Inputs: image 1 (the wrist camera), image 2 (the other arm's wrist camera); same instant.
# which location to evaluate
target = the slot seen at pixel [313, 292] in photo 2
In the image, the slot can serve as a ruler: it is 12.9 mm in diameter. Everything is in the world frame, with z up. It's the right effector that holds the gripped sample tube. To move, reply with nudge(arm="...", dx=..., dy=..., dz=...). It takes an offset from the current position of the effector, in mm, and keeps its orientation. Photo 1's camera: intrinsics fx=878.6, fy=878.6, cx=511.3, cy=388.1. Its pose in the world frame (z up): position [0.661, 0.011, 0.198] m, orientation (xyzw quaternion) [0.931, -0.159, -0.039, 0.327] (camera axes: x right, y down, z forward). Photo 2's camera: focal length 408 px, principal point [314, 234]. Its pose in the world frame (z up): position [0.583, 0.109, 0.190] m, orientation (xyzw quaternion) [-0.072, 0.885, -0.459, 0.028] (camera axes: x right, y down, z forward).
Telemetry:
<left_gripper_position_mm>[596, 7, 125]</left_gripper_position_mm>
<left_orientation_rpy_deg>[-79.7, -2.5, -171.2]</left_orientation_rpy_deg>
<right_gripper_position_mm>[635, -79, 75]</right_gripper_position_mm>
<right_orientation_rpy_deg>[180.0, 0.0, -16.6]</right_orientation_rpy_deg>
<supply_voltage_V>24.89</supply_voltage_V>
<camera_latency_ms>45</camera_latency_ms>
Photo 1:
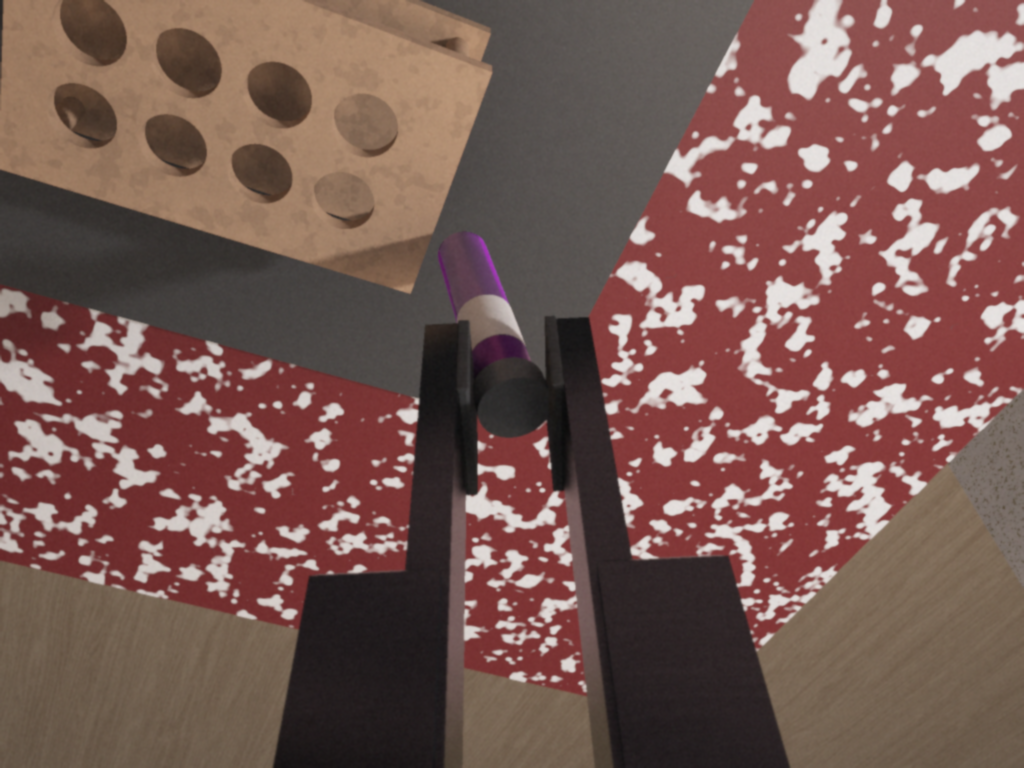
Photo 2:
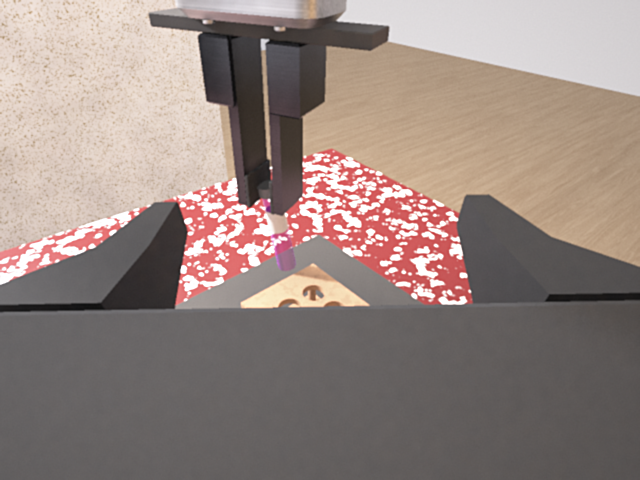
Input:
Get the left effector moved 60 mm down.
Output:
nudge(arm="left", dx=0, dy=0, dz=-60)
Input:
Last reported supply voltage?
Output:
24.89 V
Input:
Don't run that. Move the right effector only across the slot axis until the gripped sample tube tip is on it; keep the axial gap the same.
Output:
nudge(arm="right", dx=-19, dy=19, dz=0)
